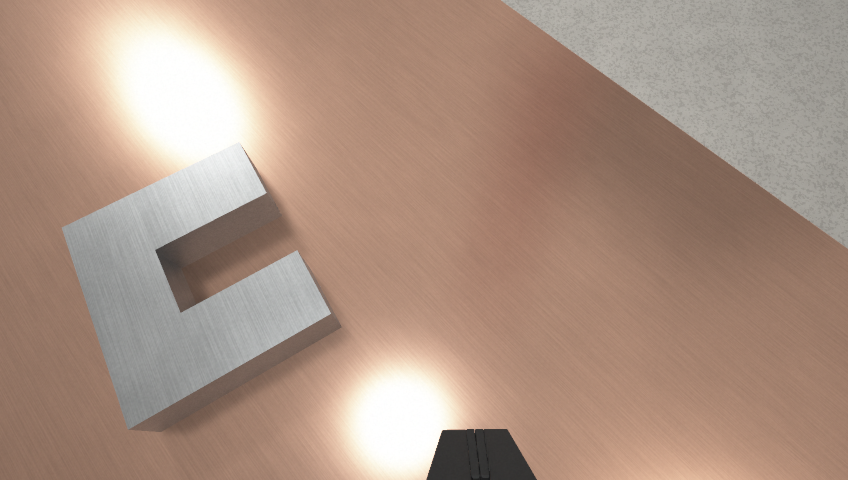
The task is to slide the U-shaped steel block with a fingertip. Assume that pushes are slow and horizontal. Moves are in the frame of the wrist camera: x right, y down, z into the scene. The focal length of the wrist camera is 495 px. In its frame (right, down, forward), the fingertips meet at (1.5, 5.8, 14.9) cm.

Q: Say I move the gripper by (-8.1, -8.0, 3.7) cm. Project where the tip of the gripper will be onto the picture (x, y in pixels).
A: (249, 181)

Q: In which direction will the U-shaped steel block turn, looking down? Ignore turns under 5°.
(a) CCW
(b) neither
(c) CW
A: a
